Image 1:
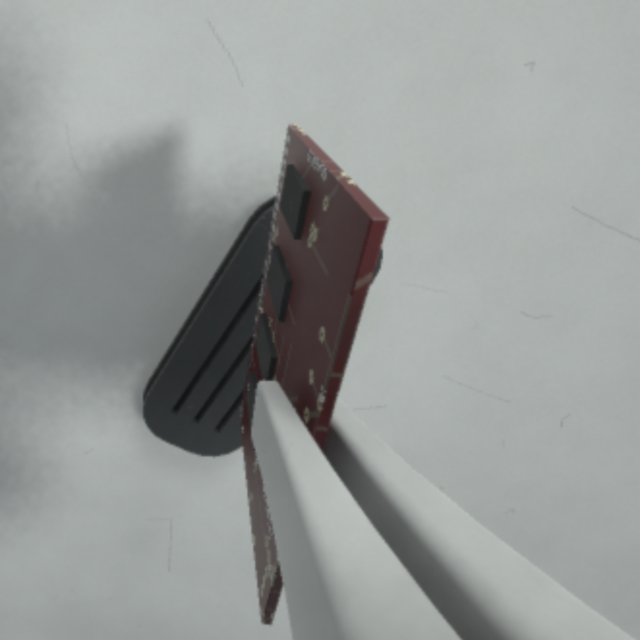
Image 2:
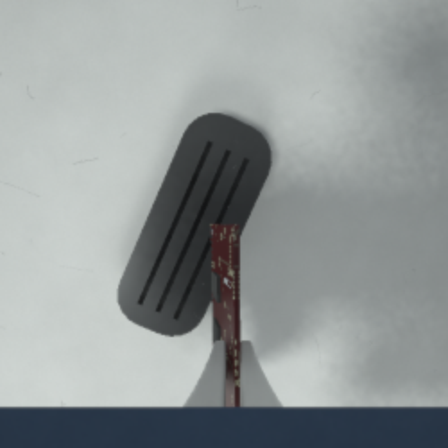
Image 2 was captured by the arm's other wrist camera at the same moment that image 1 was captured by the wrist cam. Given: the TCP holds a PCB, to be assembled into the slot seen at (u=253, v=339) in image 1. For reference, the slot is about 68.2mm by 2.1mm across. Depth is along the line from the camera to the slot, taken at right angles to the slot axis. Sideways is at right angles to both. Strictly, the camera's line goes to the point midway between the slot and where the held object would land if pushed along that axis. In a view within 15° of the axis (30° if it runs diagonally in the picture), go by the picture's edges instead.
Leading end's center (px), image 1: [263, 293]
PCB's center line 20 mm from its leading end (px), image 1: [278, 352]
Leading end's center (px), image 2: [214, 327]
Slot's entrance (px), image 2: [192, 232]
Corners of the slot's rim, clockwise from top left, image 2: [225, 151], [230, 153], [160, 310], [155, 308]
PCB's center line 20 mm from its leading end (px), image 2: [222, 344]
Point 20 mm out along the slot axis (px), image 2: [191, 238]
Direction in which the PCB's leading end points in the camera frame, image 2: [-0.16, -0.06, 0.99]
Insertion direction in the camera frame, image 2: [-0.08, -0.14, 0.99]
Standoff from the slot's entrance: 29.7 mm
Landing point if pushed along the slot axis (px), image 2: [211, 304]
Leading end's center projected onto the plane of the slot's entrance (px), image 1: [239, 245]
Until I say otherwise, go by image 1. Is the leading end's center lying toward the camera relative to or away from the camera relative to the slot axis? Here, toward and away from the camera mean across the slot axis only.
Toward
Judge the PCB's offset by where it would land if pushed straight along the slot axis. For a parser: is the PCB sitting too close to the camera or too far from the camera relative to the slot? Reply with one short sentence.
It is too close to the camera.
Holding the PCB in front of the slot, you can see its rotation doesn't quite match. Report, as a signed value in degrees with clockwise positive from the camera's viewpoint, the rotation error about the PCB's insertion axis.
-25 degrees
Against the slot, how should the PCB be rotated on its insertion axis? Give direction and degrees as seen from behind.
Clockwise 25°
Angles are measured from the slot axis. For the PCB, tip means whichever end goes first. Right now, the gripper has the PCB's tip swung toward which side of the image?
Right
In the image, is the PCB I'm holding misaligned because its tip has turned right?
Yes
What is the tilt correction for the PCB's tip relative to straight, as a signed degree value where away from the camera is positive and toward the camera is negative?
+2°
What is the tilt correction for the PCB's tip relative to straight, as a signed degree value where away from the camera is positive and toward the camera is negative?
+2°
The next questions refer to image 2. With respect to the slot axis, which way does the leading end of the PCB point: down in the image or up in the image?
Down
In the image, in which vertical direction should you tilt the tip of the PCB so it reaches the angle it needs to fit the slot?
Up
